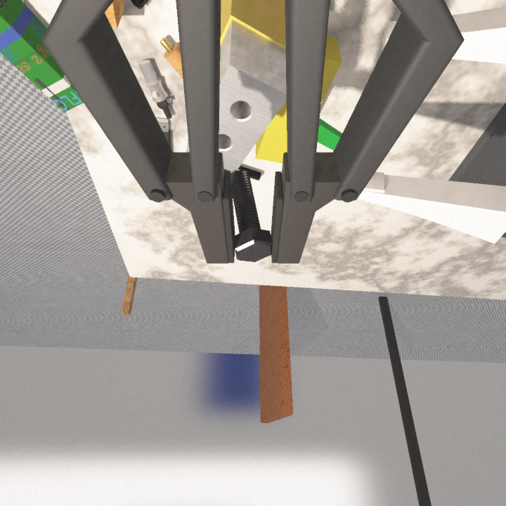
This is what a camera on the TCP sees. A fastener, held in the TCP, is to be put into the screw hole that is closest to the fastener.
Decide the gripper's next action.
Tilt the fastener's back end 10 degrees left, pivoting on its tip. Shift the fastener 0.48 cm towards the camera. Then slide it straight in.
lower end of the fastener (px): (239, 175)
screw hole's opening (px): (240, 111)
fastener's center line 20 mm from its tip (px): (245, 208)
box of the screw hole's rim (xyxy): [230, 102, 251, 120]
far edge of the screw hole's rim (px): (240, 120)
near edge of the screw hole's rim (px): (241, 102)
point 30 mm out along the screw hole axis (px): (239, 152)
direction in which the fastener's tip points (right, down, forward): [-0.17, -0.85, 0.50]
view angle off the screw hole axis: 37 degrees
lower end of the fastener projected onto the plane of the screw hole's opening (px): (240, 118)
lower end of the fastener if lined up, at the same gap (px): (239, 168)
